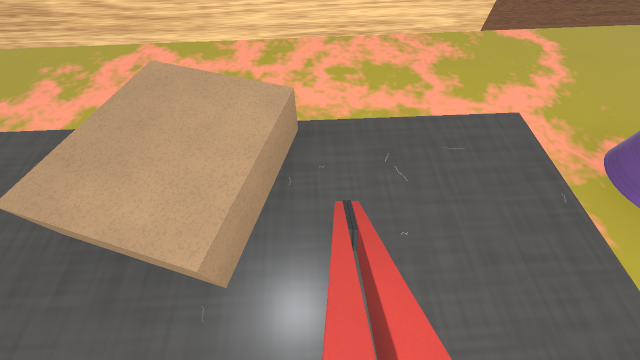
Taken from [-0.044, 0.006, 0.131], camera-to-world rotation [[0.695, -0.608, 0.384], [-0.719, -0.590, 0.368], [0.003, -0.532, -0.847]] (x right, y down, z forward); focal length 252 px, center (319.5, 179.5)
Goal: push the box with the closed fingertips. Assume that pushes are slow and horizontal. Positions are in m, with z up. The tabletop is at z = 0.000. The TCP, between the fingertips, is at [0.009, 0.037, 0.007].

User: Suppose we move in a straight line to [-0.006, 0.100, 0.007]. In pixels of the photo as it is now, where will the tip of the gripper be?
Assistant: [251, 159]

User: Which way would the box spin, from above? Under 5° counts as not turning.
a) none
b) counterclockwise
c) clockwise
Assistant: b

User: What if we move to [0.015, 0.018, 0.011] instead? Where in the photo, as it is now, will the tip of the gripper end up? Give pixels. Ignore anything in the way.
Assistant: [381, 221]

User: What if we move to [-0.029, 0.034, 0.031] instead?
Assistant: [294, 249]
